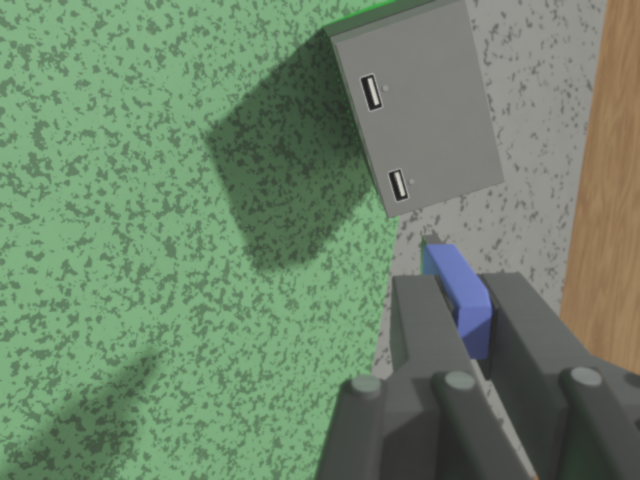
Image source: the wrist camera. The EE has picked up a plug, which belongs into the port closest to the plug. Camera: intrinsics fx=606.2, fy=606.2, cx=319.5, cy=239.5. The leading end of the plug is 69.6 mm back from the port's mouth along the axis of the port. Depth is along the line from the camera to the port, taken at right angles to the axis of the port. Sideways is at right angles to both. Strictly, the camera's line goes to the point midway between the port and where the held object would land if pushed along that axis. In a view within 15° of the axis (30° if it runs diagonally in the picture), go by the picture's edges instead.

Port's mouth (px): (398, 185)
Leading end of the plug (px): (428, 254)
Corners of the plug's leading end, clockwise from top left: (421, 234), (437, 234), (435, 274), (419, 274)
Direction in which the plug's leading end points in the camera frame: [-0.03, -0.33, 0.94]
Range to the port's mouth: 23.7 cm
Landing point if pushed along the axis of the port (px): (392, 181)
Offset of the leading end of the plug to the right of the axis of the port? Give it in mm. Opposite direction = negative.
-1.2
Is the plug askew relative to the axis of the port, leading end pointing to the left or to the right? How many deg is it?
Left, 2 degrees
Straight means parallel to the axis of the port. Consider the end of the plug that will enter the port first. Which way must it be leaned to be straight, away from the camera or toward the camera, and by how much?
Toward the camera, 3°
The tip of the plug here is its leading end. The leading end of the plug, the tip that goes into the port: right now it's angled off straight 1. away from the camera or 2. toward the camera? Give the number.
1
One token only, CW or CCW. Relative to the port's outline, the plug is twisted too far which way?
CW
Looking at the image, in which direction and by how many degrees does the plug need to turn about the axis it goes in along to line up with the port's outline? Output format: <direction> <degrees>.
counterclockwise 17
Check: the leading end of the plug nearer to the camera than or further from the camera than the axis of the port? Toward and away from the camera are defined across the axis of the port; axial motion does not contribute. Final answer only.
Nearer
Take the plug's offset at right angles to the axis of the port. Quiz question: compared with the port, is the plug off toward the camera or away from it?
Toward it
